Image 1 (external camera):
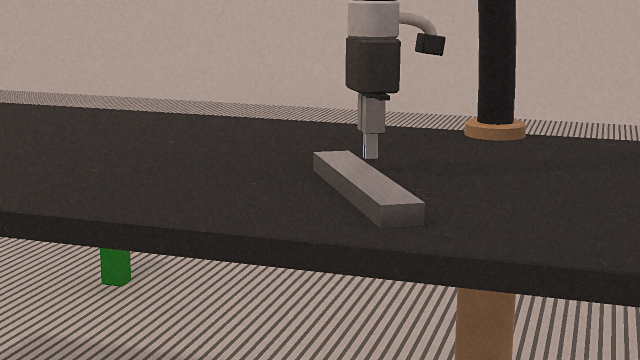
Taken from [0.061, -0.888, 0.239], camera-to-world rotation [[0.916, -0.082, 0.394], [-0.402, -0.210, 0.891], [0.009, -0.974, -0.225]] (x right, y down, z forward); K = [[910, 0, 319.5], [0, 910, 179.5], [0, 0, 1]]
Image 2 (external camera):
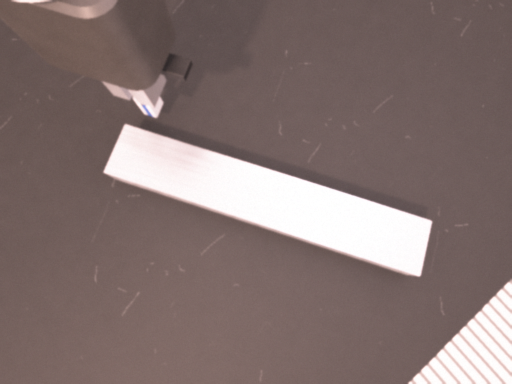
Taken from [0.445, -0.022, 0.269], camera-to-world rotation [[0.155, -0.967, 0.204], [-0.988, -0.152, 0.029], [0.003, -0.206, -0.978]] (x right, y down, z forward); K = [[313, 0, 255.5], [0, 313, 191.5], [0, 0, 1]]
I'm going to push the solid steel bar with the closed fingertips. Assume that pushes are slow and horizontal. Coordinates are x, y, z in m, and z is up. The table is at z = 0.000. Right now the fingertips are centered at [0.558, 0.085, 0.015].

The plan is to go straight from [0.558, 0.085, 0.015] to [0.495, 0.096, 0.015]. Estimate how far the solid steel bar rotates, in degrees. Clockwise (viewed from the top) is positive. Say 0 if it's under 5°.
-15
